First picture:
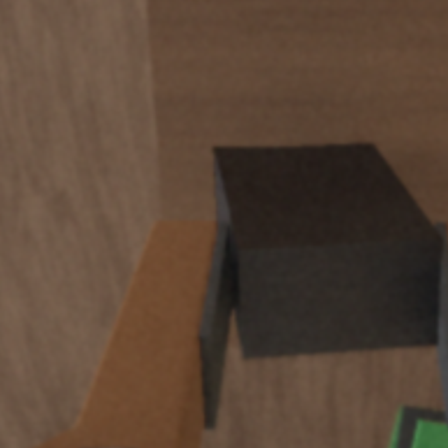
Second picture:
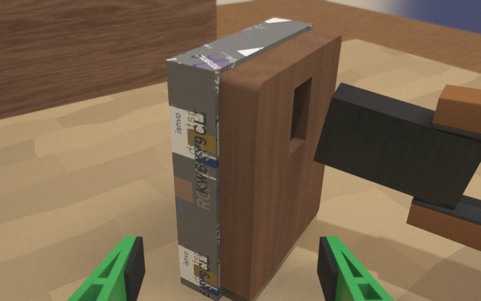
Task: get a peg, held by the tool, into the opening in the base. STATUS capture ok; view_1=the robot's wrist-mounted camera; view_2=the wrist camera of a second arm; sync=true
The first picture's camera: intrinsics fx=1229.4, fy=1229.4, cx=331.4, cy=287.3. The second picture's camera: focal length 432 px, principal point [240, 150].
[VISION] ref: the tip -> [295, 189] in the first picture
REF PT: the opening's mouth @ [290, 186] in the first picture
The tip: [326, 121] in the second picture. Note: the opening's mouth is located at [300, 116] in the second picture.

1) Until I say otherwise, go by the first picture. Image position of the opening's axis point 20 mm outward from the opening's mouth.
[286, 243]
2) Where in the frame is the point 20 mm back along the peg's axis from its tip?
[312, 230]
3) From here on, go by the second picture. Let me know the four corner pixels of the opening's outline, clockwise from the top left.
[294, 89], [312, 76], [305, 140], [288, 156]
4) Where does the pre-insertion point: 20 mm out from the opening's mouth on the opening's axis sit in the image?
[357, 131]
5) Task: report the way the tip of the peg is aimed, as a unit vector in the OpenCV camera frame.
[-0.91, -0.33, 0.26]
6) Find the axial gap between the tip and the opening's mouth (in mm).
8.3
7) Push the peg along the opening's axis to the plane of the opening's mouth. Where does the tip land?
[304, 115]
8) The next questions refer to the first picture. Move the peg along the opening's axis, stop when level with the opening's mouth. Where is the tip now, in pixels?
[296, 167]
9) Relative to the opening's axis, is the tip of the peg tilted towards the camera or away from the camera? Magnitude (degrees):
9.1° away
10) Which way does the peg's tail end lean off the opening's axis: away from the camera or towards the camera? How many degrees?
9.1° towards
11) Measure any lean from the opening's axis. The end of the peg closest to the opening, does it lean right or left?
It leans left.
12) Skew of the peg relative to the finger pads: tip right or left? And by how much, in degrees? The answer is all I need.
8.5° left
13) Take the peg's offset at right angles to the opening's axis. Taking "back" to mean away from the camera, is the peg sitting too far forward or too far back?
too far forward
